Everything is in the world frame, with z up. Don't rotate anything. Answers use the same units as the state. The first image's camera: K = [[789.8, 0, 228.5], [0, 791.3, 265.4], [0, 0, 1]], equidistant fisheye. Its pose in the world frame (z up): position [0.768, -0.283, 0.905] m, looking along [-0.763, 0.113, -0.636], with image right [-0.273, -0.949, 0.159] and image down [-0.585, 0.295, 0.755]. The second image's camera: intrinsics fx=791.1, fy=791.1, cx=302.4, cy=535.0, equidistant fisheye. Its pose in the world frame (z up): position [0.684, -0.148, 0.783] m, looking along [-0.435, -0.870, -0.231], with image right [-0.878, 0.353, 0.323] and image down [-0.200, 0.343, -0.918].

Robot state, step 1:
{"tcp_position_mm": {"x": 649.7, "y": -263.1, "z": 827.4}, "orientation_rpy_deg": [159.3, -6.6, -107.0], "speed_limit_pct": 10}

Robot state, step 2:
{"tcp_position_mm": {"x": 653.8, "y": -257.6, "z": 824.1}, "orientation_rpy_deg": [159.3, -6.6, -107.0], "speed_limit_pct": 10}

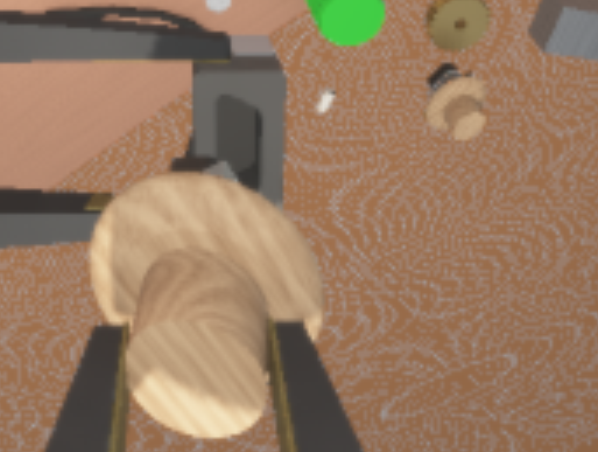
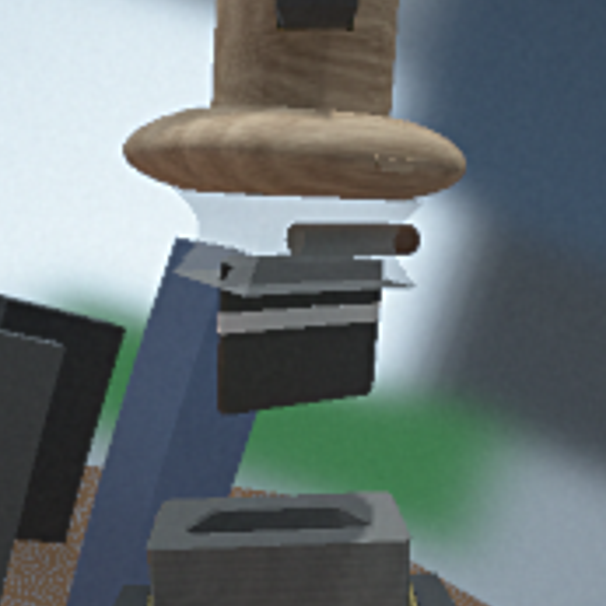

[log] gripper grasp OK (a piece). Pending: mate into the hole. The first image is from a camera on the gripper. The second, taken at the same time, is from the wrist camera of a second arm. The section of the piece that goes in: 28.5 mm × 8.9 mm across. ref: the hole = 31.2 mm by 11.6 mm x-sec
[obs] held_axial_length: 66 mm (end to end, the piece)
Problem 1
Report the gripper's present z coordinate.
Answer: 824.1
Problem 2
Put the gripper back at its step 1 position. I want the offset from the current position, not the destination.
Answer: {"x": -4.1, "y": -5.5, "z": 3.3}
